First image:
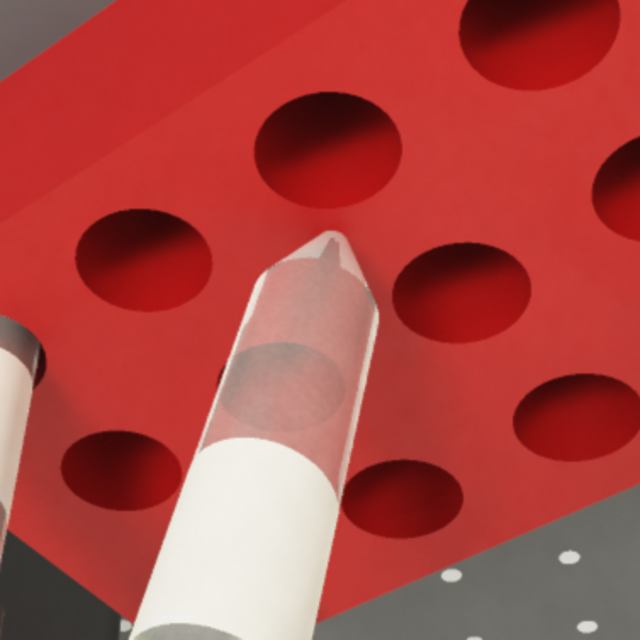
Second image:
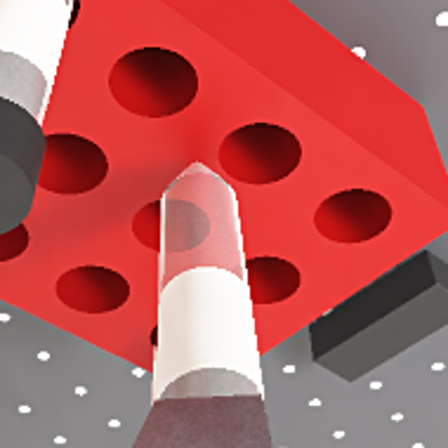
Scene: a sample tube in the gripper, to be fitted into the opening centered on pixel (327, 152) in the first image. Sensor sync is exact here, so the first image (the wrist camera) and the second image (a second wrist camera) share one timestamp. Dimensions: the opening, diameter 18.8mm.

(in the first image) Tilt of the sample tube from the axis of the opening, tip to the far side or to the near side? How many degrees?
6° to the far side
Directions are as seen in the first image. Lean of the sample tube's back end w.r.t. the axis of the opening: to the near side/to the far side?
Near side
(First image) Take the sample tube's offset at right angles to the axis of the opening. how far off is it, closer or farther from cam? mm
farther, 14.7 mm
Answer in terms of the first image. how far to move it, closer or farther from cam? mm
closer, 14.7 mm
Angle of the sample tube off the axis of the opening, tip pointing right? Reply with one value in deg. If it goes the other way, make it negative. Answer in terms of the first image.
12
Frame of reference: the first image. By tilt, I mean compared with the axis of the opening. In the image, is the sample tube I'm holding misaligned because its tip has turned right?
Yes
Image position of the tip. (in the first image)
(333, 242)
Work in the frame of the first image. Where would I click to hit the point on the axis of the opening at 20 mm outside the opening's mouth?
(336, 259)
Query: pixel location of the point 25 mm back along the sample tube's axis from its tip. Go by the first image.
(297, 369)
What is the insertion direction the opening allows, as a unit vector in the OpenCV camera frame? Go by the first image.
[0.05, -0.53, 0.84]
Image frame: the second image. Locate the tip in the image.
(196, 169)
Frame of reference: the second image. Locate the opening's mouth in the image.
(259, 154)
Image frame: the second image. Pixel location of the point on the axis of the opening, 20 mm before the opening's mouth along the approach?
(265, 223)
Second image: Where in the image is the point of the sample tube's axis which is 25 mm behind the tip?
(200, 237)
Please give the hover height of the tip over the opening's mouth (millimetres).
0.6
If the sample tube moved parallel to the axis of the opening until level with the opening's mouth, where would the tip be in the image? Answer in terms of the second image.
(196, 167)
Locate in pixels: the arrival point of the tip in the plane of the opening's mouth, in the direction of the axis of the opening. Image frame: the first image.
(333, 239)
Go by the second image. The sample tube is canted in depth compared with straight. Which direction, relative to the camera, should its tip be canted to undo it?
Toward the camera
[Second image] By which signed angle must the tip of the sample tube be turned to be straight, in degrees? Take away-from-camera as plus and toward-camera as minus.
-13°
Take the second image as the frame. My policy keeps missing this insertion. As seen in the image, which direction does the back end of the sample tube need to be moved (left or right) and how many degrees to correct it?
Left, 3 degrees
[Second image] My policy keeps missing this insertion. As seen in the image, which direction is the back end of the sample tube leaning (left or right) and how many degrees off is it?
Right, 3 degrees
